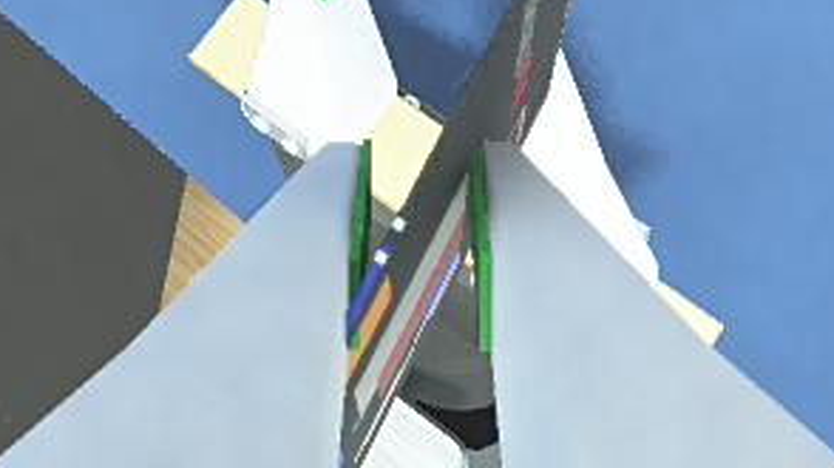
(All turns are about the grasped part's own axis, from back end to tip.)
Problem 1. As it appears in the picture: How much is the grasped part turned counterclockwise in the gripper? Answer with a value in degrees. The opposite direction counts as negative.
-28
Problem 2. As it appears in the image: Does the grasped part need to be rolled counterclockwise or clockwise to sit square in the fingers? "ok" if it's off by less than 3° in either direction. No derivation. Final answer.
Counterclockwise
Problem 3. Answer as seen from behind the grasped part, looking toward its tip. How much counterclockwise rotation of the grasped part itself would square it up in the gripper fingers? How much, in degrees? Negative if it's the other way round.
28
